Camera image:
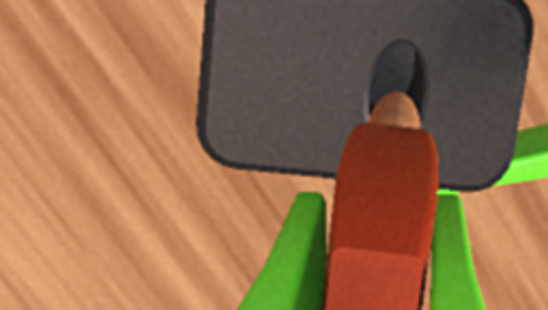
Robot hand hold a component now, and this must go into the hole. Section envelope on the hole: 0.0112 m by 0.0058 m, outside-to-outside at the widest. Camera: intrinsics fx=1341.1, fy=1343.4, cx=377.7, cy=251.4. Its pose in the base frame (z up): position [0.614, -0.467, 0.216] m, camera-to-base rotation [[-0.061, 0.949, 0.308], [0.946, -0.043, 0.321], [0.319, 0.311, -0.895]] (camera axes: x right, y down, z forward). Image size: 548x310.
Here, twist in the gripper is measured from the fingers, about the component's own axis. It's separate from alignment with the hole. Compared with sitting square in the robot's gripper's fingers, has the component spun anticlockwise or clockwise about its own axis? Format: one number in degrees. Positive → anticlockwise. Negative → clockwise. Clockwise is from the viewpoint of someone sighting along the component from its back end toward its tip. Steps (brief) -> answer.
Across its tip, its midline runs from (364, 144) to (418, 150)
Square in the fingers, that would run from (364, 147) to (418, 147)
So it's rolled about 6° clockwise
Answer: -6
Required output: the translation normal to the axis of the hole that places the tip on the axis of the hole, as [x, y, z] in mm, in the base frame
[0.2, 1.6, 0.4]
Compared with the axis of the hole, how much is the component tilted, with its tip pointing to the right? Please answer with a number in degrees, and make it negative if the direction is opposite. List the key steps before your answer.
Tip at (391, 147)
30 mm back along its center line: (377, 263)
If it were straight, that would be at (416, 271)
The difference has a component of 39.1 px to the left
At about 14.3 px/mm, that's 39.1 / 14.3 = 2.7 mm
Its back end leans asin(2.7 / 30) = 5° that way, so its tip points to the right
Answer: +5
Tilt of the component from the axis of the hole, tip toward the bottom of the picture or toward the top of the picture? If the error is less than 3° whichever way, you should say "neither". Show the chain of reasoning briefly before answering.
Tip at (391, 147)
30 mm back along its center line: (377, 263)
If it were straight, that would be at (416, 271)
The difference has a component of 7.1 px toward the top of the picture
At about 13.33 px/mm, that's 7.1 / 13.33 = 0.5 mm
Its back end leans asin(0.5 / 30) = 1° that way, so its tip points toward the bottom of the picture
Answer: neither
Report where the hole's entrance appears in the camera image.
(396, 95)
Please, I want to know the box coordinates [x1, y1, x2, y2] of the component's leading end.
[363, 93, 419, 199]
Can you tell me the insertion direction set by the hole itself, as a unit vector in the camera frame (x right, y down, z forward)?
[-0.05, -0.36, 0.93]
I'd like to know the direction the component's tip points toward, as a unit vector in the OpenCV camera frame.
[0.04, -0.34, 0.94]
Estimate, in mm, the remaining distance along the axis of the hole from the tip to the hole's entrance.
Unclear from nearly end-on: about 14 to 29 mm. A side view would help.
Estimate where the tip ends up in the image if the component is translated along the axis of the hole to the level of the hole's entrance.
(380, 93)
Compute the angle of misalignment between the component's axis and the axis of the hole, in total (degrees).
5
